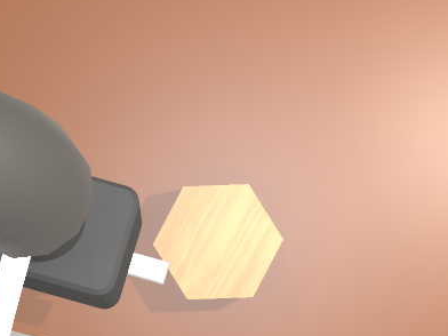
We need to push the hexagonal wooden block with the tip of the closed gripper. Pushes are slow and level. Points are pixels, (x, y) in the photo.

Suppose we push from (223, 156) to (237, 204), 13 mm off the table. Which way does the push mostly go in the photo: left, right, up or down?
down

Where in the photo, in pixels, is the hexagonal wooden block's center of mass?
(218, 240)

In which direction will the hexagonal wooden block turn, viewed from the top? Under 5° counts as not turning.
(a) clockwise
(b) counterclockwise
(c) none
a
